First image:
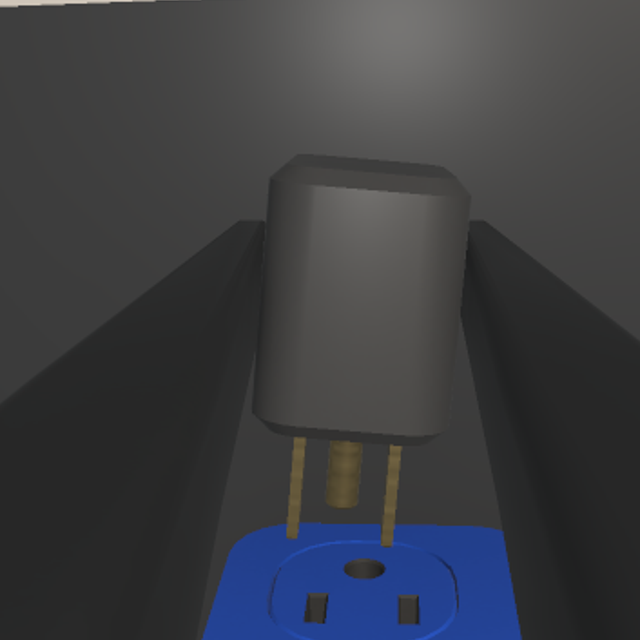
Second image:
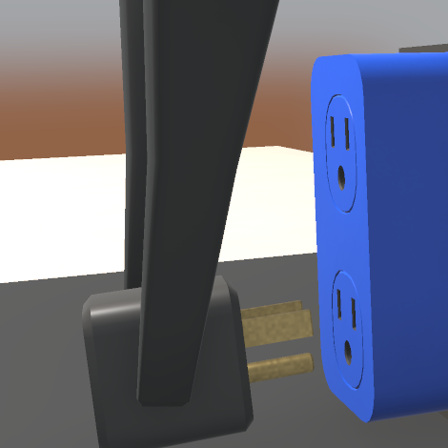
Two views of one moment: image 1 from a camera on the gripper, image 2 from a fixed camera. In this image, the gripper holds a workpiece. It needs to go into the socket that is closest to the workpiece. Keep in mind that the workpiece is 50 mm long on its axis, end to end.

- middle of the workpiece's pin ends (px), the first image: (340, 520)
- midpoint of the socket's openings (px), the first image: (363, 589)
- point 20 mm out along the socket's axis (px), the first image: (363, 456)
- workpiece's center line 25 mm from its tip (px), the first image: (355, 346)
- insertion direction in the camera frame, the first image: [0.00, 0.99, 0.17]
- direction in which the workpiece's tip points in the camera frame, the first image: [-0.09, 0.99, 0.10]
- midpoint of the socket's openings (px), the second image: (347, 329)
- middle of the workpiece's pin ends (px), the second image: (309, 338)
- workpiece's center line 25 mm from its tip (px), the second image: (204, 356)
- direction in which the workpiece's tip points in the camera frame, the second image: [0.95, -0.13, 0.30]
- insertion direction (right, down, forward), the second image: [0.92, -0.06, 0.38]
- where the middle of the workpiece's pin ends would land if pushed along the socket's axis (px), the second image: (350, 333)
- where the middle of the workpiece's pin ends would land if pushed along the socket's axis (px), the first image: (340, 588)
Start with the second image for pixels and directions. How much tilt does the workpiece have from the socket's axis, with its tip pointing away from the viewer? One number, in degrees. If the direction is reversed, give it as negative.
-5
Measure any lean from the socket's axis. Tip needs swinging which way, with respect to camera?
Away from the camera.
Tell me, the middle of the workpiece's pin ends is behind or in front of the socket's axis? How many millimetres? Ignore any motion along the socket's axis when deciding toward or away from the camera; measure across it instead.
3 mm in front
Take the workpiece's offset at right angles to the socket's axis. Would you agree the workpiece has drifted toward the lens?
Yes
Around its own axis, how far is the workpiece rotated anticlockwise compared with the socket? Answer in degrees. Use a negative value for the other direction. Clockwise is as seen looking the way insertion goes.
2
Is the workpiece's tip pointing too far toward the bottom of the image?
No
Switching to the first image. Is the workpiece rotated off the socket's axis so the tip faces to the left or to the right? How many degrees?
5 degrees left
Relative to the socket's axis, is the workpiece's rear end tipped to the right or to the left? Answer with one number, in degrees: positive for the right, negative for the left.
5
